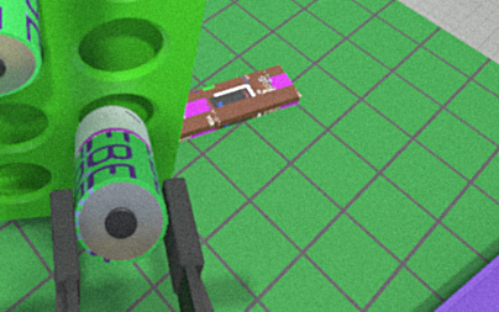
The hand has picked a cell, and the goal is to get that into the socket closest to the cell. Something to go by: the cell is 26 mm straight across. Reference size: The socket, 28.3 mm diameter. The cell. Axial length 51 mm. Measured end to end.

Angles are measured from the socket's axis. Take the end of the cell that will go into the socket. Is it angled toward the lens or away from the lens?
Away from the lens
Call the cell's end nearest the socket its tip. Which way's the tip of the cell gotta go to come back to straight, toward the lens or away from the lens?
Toward
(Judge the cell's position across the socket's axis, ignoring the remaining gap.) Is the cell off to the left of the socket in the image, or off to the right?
It's off to the left.
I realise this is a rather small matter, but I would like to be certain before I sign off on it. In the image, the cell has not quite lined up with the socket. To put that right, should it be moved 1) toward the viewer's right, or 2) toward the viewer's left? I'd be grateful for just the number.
1
